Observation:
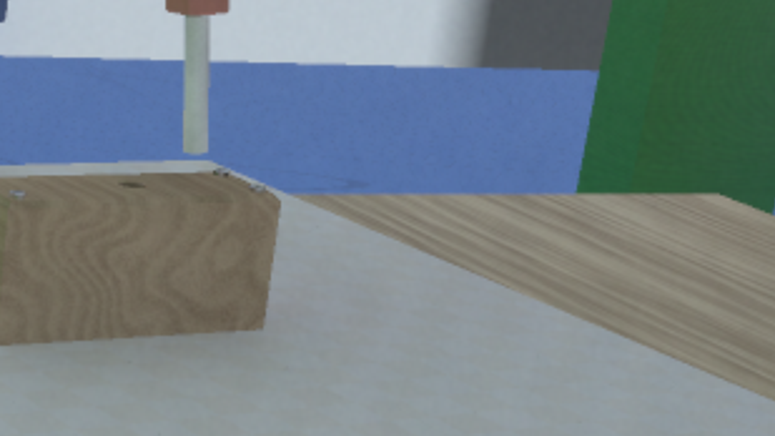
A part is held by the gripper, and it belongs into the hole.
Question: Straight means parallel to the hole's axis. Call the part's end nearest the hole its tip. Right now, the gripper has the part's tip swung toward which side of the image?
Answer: Right

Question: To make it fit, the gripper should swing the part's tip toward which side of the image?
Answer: Left

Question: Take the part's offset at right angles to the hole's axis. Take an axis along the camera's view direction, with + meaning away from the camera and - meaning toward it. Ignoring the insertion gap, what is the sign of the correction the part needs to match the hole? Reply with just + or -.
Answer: -

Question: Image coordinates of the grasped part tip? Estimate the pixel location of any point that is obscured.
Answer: x=195, y=151

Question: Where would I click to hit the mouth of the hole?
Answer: x=132, y=184

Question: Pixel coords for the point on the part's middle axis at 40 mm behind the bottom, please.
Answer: x=197, y=18

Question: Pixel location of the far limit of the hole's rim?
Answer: x=132, y=181

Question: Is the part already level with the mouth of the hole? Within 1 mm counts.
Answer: No

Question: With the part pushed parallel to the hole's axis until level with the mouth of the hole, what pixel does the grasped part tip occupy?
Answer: x=192, y=175

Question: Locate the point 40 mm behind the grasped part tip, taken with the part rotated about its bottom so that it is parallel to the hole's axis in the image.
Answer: x=211, y=19
